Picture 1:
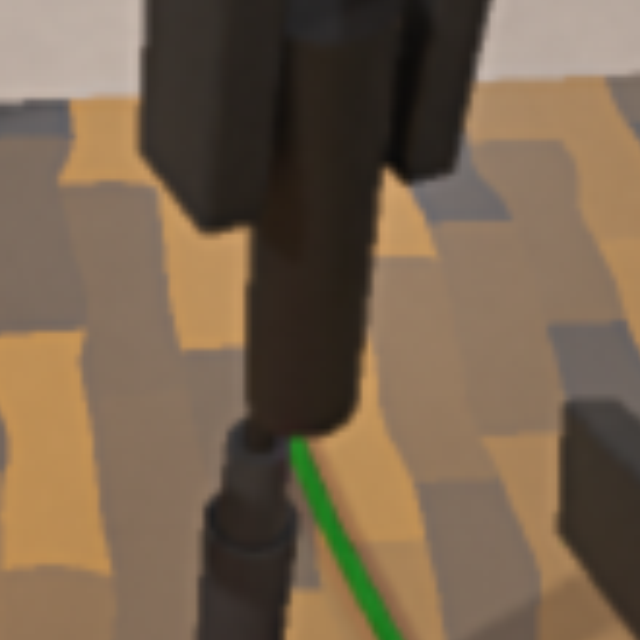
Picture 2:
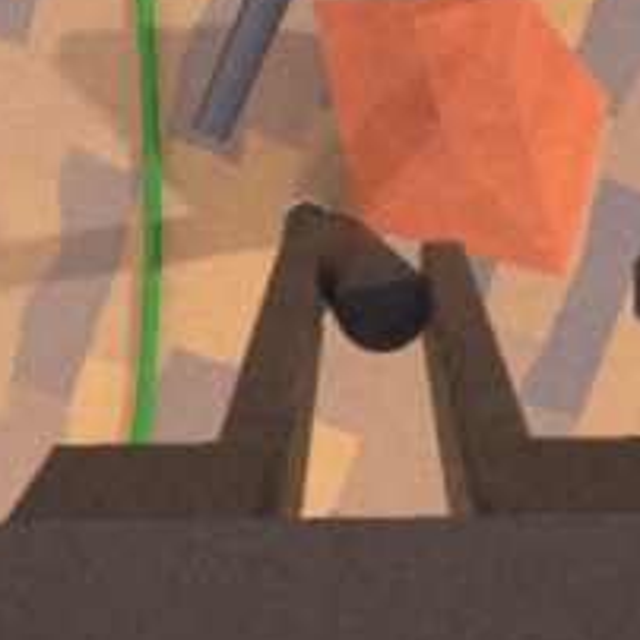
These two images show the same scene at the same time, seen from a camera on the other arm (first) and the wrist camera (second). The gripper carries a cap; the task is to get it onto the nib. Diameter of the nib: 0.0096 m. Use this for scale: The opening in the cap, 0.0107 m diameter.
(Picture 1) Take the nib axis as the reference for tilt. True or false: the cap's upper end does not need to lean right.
false

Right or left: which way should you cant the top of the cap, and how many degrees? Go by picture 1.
Right, 2.1 degrees

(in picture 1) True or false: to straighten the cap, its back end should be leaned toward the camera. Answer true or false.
false

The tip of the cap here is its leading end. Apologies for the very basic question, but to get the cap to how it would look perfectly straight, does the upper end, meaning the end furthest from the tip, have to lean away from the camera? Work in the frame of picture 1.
Yes

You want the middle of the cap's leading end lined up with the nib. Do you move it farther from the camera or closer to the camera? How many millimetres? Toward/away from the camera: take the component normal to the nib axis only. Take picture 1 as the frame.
Farther, 17 mm

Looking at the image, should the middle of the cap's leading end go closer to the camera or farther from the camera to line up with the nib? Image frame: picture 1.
Farther
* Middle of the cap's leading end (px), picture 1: [301, 395]
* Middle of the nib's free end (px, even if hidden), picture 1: [264, 385]
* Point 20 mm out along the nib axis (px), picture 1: [275, 266]
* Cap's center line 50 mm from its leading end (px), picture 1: [324, 33]
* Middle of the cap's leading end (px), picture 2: [337, 248]
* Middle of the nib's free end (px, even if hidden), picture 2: [308, 316]
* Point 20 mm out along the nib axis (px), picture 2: [308, 346]
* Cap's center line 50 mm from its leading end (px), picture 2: [378, 299]
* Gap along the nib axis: 17 mm
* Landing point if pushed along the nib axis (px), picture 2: [334, 230]
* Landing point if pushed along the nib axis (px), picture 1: [289, 495]

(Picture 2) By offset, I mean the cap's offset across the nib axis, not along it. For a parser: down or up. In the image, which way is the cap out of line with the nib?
up

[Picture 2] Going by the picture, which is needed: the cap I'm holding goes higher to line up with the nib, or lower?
lower

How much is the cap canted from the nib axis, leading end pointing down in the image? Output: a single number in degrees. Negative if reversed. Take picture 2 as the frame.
3.4

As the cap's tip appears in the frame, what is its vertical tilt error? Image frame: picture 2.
Tip tilted down
